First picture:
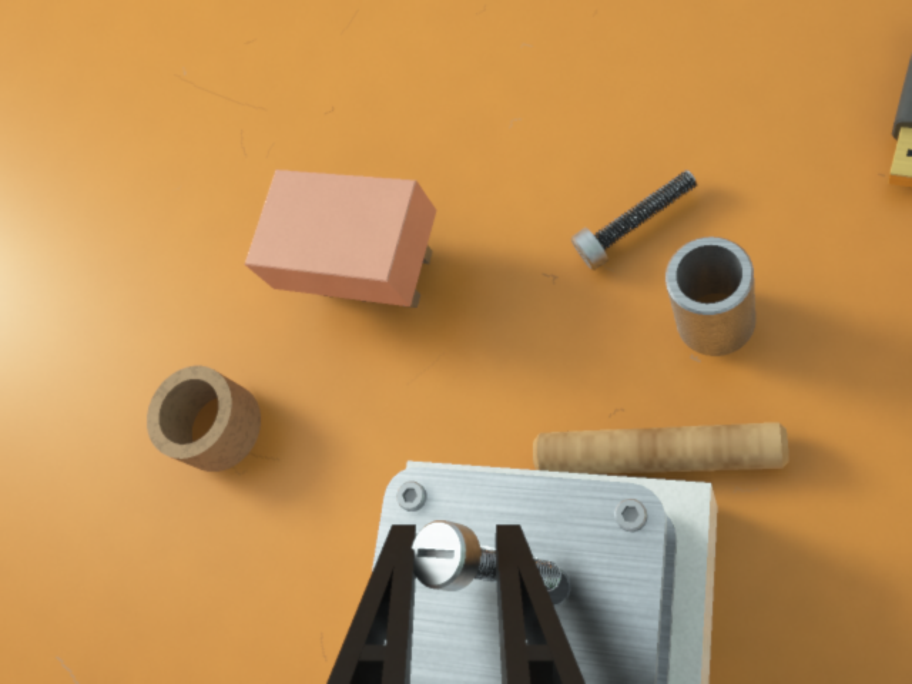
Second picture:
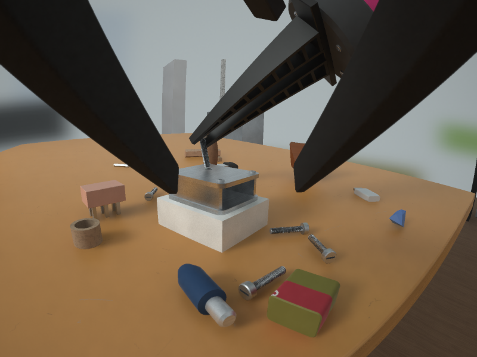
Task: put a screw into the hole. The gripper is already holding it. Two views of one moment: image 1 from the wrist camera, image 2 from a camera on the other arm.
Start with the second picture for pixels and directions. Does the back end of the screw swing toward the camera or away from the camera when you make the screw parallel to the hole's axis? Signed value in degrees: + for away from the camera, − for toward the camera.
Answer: +15
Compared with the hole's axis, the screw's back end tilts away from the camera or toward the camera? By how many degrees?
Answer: toward, 15 degrees
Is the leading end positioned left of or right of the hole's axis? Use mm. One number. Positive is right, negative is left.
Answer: -1
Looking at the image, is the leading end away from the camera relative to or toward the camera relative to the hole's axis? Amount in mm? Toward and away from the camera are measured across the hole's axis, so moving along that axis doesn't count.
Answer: away, 1 mm
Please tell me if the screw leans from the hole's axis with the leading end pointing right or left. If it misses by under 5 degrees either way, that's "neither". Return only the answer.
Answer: right
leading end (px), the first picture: (548, 576)
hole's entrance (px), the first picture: (551, 586)
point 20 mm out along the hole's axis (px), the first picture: (522, 571)
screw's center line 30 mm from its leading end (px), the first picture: (439, 554)
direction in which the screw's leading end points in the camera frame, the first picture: [0.58, 0.29, 0.76]
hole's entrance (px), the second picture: (208, 168)
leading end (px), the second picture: (207, 166)
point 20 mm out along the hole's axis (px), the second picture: (209, 144)
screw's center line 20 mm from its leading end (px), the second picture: (203, 144)
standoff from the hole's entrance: 2 mm
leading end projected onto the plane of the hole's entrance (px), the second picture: (207, 168)
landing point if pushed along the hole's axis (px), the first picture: (550, 577)
